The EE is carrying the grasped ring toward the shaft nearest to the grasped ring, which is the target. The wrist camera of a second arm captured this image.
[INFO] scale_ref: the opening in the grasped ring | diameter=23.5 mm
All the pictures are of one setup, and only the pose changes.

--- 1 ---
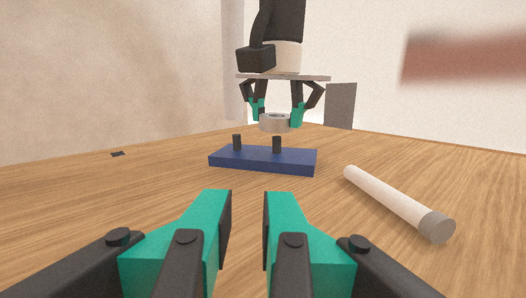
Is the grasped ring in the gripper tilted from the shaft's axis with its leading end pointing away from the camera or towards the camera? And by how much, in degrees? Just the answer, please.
2.3 degrees away
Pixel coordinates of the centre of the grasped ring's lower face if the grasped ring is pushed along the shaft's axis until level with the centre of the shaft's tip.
[276, 137]
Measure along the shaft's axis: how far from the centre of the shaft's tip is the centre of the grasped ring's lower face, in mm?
13 mm

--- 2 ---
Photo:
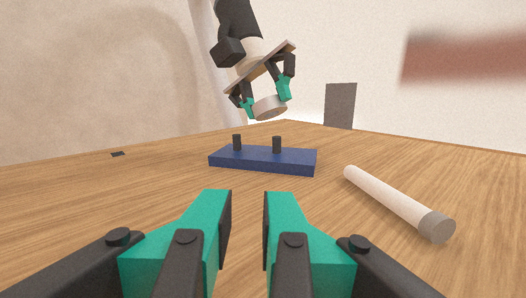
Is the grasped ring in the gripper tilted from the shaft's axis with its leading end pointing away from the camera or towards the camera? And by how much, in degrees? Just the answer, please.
22.6 degrees towards
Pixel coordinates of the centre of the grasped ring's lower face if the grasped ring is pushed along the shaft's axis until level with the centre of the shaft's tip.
[271, 135]
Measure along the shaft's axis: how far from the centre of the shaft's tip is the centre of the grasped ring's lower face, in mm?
31 mm

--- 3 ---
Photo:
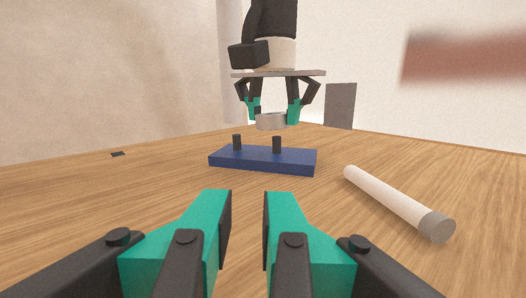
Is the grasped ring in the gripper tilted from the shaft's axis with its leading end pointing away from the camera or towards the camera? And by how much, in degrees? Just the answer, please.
2.2 degrees towards
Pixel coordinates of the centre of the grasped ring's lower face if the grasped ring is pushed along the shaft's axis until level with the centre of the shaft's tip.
[273, 137]
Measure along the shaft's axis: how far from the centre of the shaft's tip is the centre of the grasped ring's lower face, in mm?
16 mm

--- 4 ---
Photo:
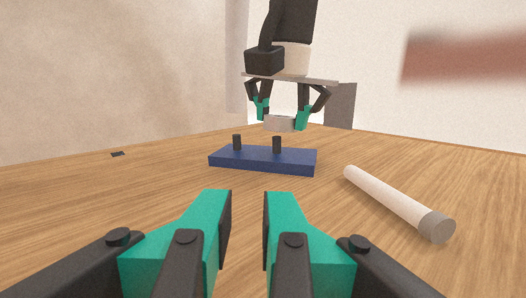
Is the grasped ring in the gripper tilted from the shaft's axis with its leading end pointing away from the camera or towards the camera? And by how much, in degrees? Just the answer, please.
3.7 degrees towards
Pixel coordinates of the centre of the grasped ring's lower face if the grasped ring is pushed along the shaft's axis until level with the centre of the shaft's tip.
[280, 137]
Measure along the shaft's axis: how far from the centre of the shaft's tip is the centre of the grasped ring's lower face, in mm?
11 mm

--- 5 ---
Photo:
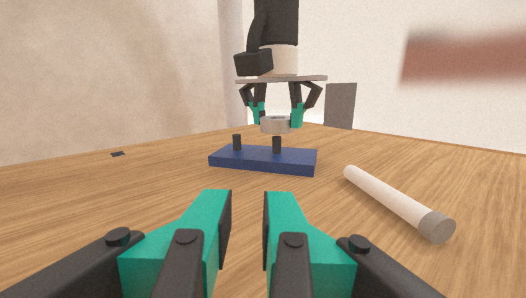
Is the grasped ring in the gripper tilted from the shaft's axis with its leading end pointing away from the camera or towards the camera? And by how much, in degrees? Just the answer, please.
0.0 degrees
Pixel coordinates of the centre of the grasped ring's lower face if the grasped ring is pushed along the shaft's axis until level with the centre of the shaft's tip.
[277, 136]
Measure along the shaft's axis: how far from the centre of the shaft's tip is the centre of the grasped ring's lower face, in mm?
9 mm

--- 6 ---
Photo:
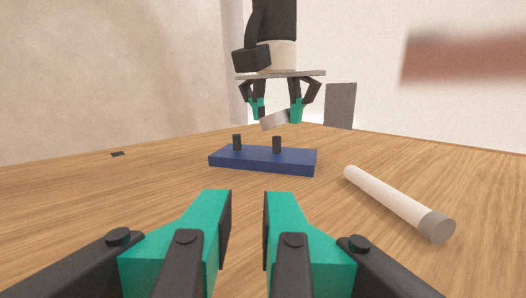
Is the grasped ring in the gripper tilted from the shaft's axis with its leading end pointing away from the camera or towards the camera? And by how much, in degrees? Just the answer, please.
10.7 degrees towards
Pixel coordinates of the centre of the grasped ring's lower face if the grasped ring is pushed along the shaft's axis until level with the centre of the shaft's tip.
[278, 136]
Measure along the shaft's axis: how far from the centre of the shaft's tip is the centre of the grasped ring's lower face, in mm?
15 mm

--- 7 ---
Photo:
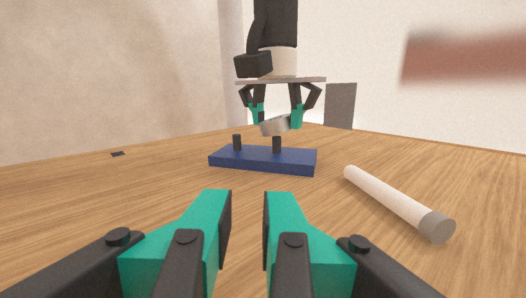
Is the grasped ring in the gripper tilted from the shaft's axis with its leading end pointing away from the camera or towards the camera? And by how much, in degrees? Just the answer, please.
1.7 degrees towards
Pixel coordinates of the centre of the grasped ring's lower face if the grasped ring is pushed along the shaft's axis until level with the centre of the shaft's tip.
[278, 136]
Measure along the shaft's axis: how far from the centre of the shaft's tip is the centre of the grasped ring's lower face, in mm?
8 mm

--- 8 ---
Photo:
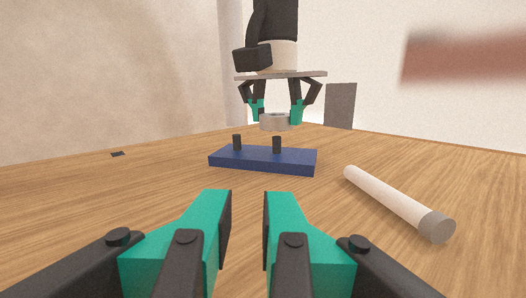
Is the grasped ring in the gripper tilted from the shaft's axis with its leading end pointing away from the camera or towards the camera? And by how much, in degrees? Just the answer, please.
0.0 degrees
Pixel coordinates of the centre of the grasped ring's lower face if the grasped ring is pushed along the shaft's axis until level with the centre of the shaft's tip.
[276, 136]
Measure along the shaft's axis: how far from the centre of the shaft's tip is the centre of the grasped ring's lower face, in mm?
14 mm
